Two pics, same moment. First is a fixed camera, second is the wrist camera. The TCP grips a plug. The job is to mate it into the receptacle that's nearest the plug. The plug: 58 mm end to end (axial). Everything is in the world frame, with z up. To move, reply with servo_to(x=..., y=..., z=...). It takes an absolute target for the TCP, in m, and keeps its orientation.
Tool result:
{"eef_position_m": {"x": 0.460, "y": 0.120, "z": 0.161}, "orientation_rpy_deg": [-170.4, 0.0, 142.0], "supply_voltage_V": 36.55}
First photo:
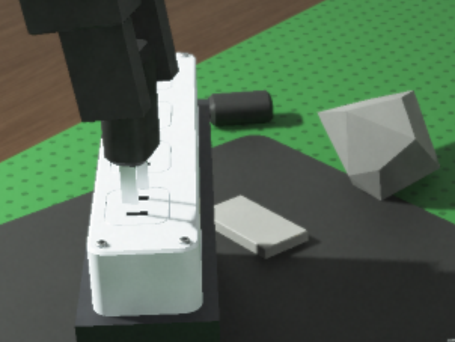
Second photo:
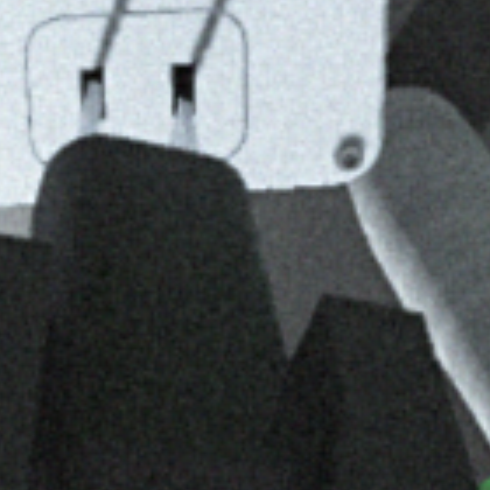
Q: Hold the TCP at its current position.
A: servo_to(x=0.460, y=0.120, z=0.161)
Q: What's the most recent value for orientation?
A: [-170.4, 0.0, 142.0]
